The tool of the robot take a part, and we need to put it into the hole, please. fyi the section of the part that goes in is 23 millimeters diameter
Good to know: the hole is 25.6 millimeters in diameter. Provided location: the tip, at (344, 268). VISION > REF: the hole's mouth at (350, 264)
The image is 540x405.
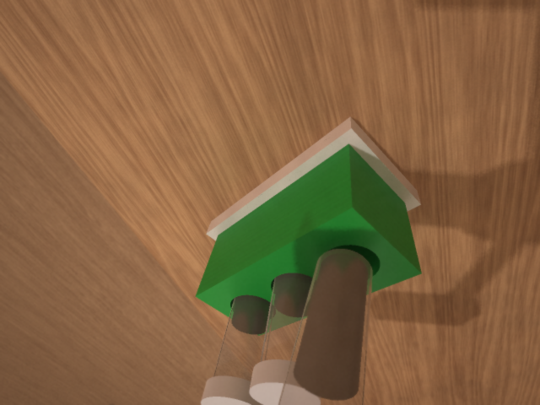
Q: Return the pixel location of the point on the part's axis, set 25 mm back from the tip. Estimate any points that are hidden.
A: (336, 316)

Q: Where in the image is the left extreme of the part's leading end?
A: (319, 266)

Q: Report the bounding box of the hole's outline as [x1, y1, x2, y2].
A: [320, 244, 380, 282]

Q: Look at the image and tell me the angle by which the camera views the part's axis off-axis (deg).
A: 43°

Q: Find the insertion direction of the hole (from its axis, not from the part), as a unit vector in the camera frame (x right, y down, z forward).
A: [0.15, -0.64, 0.75]

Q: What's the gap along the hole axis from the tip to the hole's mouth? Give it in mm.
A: 6.9 mm

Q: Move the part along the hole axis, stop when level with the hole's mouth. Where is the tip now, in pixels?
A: (343, 256)

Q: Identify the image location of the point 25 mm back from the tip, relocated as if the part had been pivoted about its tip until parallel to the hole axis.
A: (345, 324)

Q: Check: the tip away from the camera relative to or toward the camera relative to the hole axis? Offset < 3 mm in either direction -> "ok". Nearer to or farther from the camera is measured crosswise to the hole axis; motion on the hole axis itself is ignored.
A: Toward

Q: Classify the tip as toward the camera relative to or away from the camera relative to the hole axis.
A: Toward

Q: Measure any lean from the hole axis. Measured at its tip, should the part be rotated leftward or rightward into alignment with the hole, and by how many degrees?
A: Leftward, 7°

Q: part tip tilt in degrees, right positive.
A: 7

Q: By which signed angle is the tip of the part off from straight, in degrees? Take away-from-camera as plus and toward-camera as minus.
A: +10°

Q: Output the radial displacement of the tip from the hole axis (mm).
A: 6.0 mm
